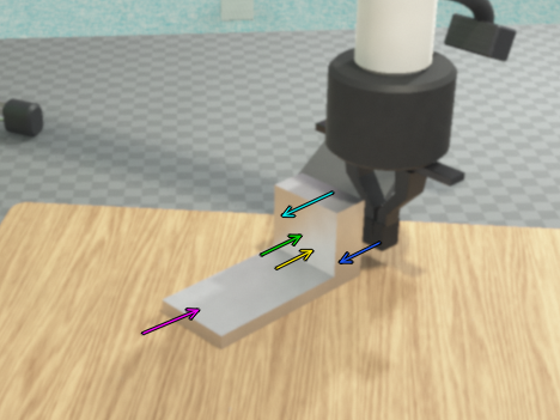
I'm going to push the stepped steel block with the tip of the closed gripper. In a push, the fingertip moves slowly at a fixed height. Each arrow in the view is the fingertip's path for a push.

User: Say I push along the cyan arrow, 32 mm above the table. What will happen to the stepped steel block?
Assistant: It slides, and turns counterclockwise by about 15° (seen from above).
